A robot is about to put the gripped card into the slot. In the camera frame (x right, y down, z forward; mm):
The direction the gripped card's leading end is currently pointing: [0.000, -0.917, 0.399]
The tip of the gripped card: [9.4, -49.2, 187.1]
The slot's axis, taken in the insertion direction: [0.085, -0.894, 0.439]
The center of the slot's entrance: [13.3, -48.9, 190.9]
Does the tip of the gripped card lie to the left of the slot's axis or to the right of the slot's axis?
Left
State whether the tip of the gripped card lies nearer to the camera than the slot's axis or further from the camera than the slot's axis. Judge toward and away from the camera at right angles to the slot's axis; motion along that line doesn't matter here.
Nearer
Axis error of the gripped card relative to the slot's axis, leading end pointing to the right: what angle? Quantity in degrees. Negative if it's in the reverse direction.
-5
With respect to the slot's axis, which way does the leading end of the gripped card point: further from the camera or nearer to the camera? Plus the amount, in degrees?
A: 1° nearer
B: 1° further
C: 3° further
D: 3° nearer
D
